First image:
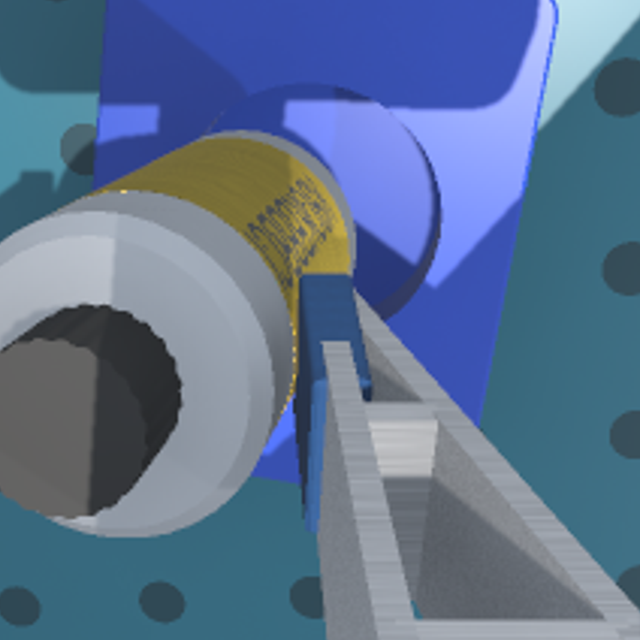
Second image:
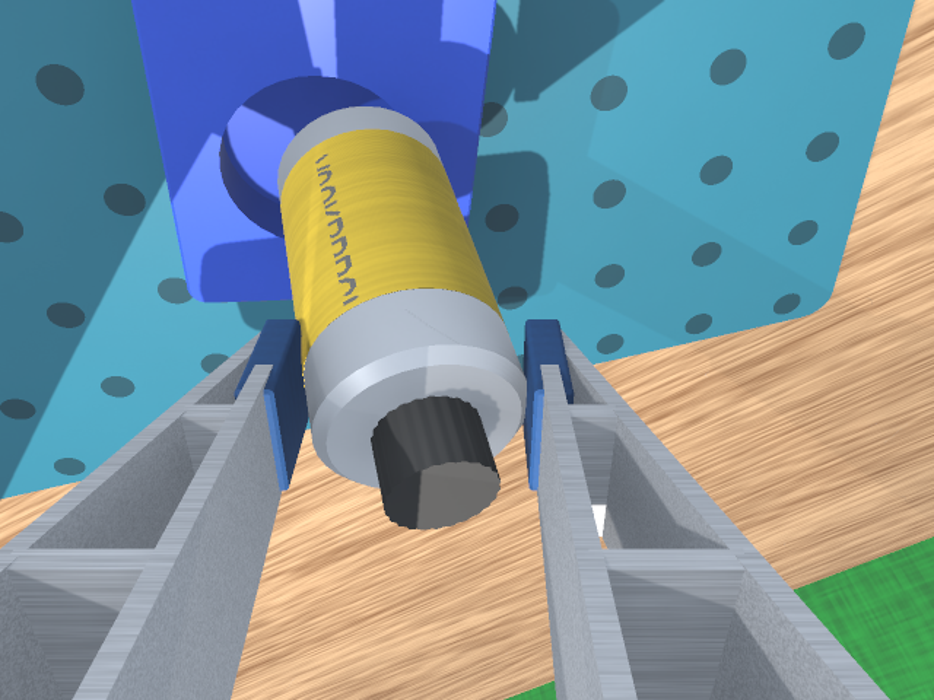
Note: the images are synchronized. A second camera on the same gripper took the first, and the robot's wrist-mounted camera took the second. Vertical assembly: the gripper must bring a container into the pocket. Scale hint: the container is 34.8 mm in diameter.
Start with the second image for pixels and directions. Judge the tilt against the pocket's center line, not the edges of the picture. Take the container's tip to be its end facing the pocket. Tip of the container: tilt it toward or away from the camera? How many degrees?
Away, 2°
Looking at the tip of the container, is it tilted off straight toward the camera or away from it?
Toward
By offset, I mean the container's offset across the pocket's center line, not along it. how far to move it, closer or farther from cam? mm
farther, 2.4 mm
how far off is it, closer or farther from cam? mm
closer, 2.4 mm
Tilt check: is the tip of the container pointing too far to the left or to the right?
left
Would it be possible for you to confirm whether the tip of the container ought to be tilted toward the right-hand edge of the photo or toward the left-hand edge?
It ought to be tilted toward the right-hand edge.
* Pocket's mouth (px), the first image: [306, 217]
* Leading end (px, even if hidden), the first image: [246, 241]
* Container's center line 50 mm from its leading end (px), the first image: [155, 331]
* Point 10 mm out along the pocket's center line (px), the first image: [299, 232]
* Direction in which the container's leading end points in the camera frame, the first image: [0.24, -0.27, 0.93]
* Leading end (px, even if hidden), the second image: [360, 175]
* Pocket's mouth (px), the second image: [319, 167]
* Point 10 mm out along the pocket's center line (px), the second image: [321, 192]
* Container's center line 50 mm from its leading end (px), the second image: [402, 341]
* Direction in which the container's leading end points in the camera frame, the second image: [-0.24, -0.72, 0.66]
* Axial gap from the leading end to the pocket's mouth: 8.3 mm
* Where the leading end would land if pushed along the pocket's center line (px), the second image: [357, 155]
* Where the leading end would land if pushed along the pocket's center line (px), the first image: [253, 229]
